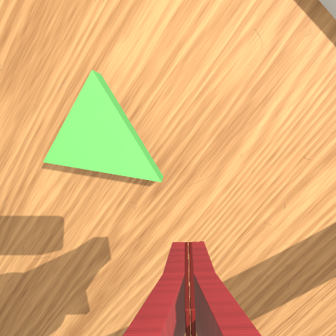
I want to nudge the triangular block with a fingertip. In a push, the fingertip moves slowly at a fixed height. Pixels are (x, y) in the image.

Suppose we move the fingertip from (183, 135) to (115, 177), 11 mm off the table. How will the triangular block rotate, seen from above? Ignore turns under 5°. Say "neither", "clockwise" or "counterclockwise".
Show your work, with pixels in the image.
In the image, it goes mostly left.
The center of mass is at (103, 139).
The push's line passes below the center of mass.
Pushing left, below the center of mass, turns it clockwise.
Answer: clockwise
